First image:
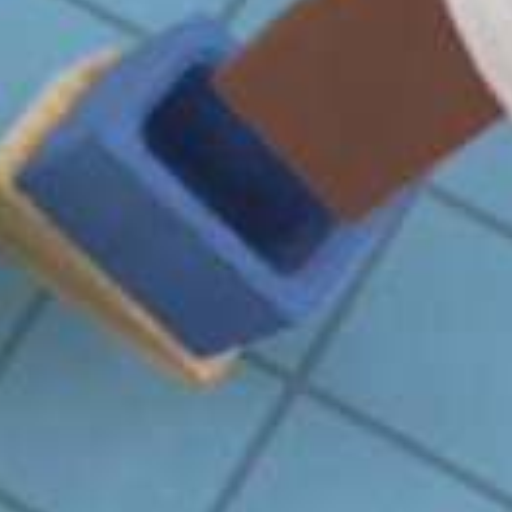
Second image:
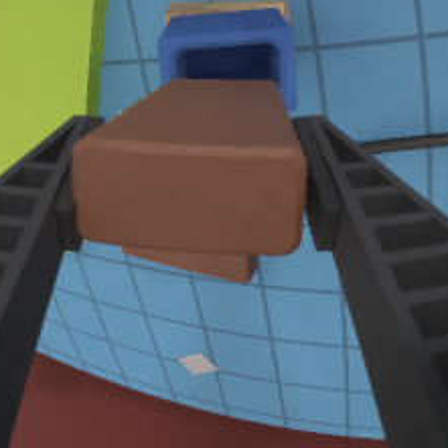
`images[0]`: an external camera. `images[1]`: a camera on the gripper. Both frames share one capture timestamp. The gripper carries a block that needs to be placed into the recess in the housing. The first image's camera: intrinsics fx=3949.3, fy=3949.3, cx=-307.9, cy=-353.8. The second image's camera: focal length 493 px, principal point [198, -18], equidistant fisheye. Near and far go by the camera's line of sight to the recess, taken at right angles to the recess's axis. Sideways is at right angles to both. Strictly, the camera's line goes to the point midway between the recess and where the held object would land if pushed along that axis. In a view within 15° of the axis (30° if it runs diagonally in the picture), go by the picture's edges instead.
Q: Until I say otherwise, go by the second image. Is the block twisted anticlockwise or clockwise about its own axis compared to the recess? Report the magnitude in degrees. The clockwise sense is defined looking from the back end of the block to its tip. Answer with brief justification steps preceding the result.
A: Across its tip, its midline runs from [171, 104] to [274, 107]
Matched to the recess, that would run from [171, 109] to [274, 102]
So it's rolled about 6° clockwise
Answer: clockwise, 6°
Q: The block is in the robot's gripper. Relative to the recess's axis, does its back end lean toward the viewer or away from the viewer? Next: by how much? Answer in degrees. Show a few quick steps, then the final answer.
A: Tip at [222, 106]
50 mm back along its center line: [202, 158]
If it were straight, that would be at [223, 212]
The difference has a component of 51.3 px toward the viewer
At about 5.28 px/mm, that's 51.3 / 5.28 = 9.7 mm
Its back end leans asin(9.7 / 50) = 11° that way, so its tip points away from the viewer
Answer: toward, 11°
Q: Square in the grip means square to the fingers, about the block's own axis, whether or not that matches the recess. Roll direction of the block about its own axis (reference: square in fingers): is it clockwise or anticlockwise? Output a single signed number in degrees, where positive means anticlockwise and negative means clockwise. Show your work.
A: Across its tip, its midline runs from [171, 104] to [274, 107]
Square in the fingers, that would run from [171, 105] to [274, 106]
So it's rolled about 1° clockwise
Answer: -1
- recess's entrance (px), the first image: [249, 165]
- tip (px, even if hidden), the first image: [303, 128]
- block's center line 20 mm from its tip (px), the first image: [373, 73]
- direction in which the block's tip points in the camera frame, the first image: [-0.35, 0.47, 0.81]
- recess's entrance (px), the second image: [228, 75]
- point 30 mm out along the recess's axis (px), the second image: [230, 112]
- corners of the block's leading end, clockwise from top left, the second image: [171, 81], [275, 83], [273, 130], [171, 127]
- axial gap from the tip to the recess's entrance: 23.4 mm
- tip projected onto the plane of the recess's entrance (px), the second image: [222, 79]
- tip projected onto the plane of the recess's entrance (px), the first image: [236, 160]
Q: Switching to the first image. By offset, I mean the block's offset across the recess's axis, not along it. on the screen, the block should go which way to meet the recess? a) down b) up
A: a
